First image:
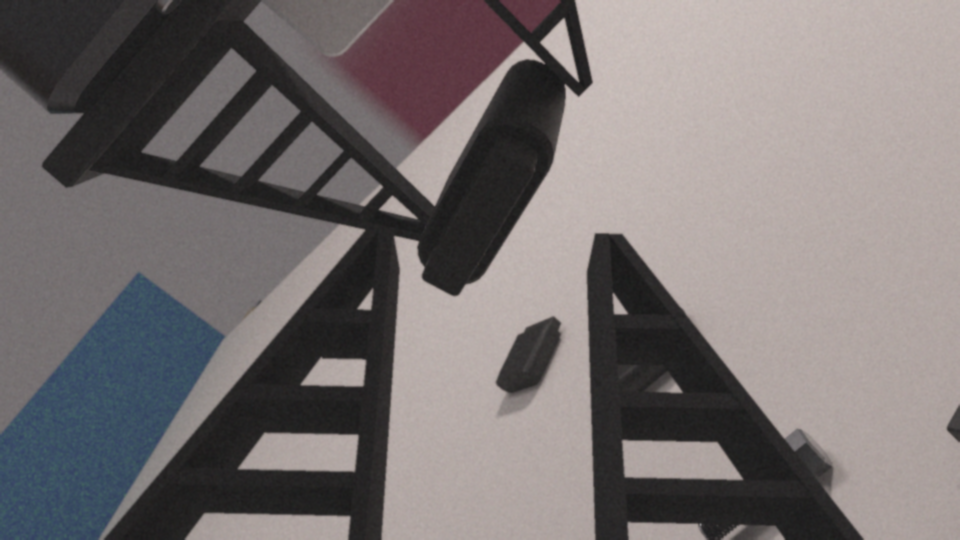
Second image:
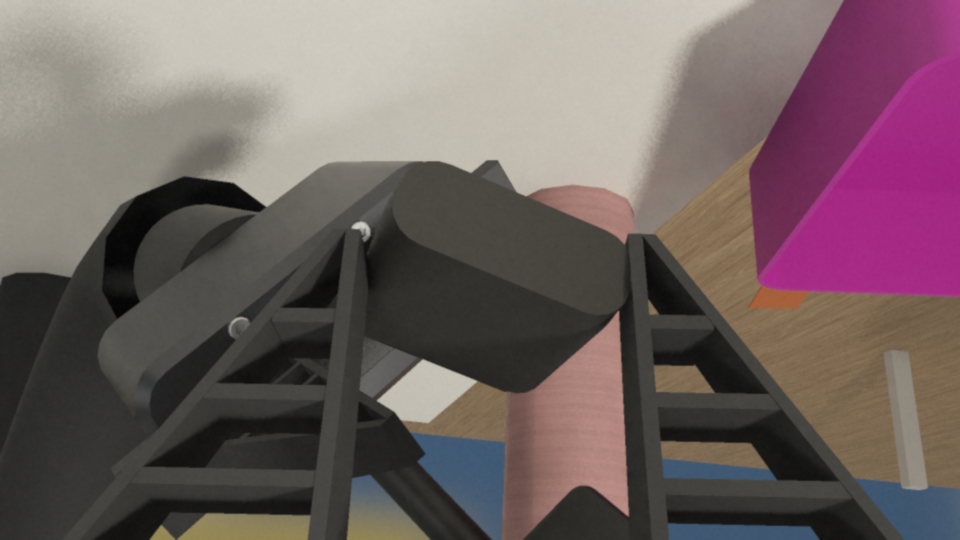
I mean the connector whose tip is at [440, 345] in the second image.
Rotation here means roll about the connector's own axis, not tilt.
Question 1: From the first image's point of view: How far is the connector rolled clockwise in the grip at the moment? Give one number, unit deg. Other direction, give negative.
-16
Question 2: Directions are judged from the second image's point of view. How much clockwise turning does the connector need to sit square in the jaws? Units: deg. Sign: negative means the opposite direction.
-16
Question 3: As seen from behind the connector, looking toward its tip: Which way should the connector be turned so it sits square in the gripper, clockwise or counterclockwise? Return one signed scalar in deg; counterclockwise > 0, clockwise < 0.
16
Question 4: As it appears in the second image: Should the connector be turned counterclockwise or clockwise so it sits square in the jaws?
Counterclockwise
